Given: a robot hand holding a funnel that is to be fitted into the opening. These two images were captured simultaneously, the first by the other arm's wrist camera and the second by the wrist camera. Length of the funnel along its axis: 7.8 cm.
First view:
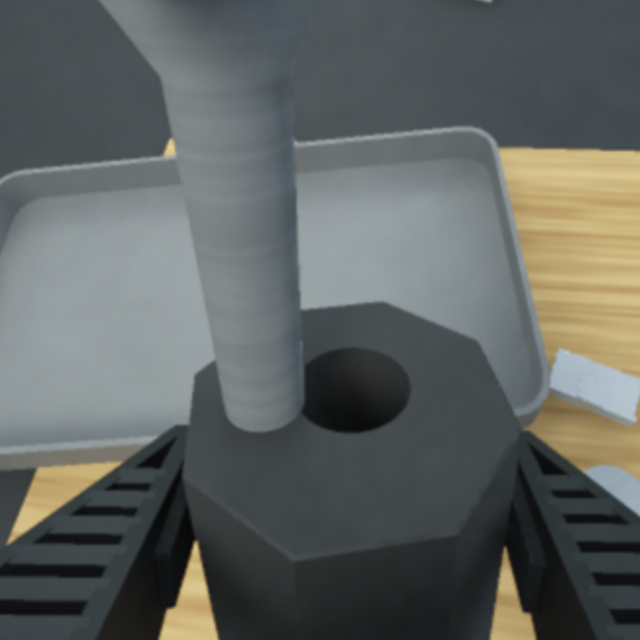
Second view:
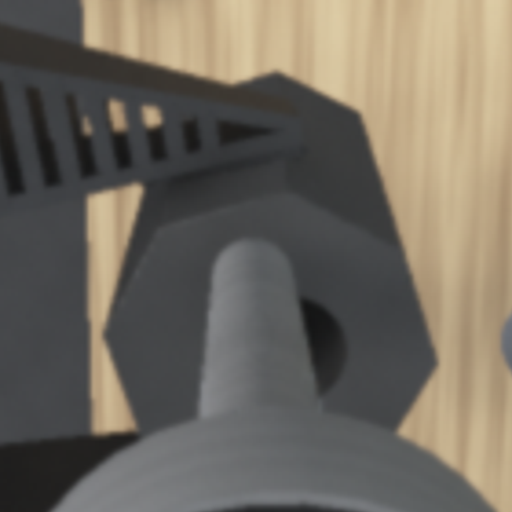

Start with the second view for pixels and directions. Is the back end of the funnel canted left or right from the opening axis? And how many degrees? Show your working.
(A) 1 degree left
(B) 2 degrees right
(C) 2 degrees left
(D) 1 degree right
Leading end at [252, 276]
30 mm back along its center line: [258, 390]
If it were straight, that would be at [251, 392]
The difference has a component of 7.4 px right
At about 9.35 px/mm, that's 7.4 / 9.35 = 0.8 mm
Its back end leans asin(0.8 / 30) = 2° that way, so its leading end points left
=> B
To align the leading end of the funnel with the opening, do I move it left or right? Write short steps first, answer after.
Leading end at [252, 276], opening at [286, 351]
Gap along the axis ≈ 0.3 mm
Pushed straight in, it lands at [252, 275]
Its miss has a component of 32.5 px left
Scale that way ≈ 7.48 px/mm
Offset = 32.5 / 7.48 = 4.3 mm
=> right
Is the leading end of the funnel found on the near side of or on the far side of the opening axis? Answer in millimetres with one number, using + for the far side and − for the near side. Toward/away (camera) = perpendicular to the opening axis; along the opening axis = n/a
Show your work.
The second view: leading end at [252, 276], opening at [286, 351]
The first view: leading end at [265, 401], opening at [351, 386]
Let g be the gap along the axis, d the offset away from the second view's camera, and s the offset to the right in the second view
s ≈ -4.3 mm
In the second view it looks -9.9 mm out along the axis: 0.46 g + 0.89 d + 0.03 s = -9.9
In the first view it looks -1.6 mm out along the axis: 0.72 g - 0.11 d + 0.69 s = -1.6
Solving: g = 0.2 mm, d = -11.1 mm
=> -11.1
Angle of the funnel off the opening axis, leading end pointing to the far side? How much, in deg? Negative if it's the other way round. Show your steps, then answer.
Leading end at [252, 276]
30 mm back along its center line: [258, 390]
If it were straight, that would be at [251, 392]
The difference has a component of 2.1 px to the near side
At about 8.46 px/mm, that's 2.1 / 8.46 = 0.2 mm
Its back end leans asin(0.2 / 30) = 0° that way
=> 0
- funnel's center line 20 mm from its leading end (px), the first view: [250, 275]
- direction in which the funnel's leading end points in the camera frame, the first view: [0.02, 0.90, 0.44]
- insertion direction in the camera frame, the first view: [0.01, 0.89, 0.47]
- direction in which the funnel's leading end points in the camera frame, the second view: [-0.01, -0.23, 0.97]
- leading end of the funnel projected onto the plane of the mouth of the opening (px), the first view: [265, 403]
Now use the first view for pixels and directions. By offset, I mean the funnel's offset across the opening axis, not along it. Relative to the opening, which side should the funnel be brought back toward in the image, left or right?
Right
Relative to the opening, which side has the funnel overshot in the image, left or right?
Left
